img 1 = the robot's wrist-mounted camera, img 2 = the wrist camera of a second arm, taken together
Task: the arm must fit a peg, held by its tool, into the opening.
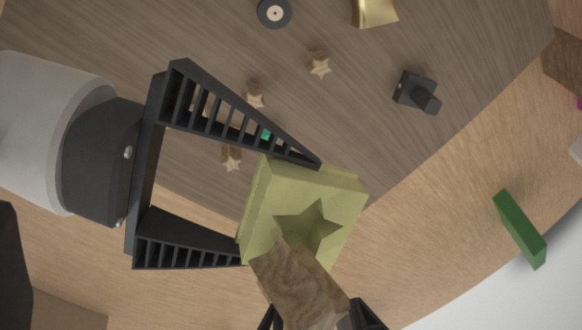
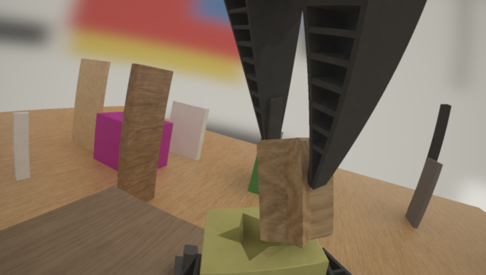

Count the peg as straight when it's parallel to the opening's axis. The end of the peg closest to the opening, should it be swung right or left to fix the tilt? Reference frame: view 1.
It should be swung right.

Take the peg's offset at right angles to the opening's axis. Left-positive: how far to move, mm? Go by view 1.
-17.1 mm

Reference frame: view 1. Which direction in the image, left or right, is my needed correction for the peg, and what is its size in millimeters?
Right, 17.1 mm

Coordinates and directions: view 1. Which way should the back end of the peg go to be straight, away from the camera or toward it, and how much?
Toward the camera, 9 degrees.

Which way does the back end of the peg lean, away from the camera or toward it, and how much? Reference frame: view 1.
Away from the camera, 9 degrees.

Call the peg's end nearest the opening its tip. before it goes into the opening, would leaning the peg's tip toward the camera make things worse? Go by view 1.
yes

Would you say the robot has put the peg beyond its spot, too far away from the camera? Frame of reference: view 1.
Yes

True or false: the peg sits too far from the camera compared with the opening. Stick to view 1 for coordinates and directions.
True

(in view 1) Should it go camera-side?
Yes.

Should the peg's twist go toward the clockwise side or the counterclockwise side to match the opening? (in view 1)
clockwise

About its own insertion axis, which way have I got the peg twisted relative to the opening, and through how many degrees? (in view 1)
Counterclockwise, through 12 degrees.

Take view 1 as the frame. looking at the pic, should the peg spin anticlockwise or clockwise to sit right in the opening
clockwise
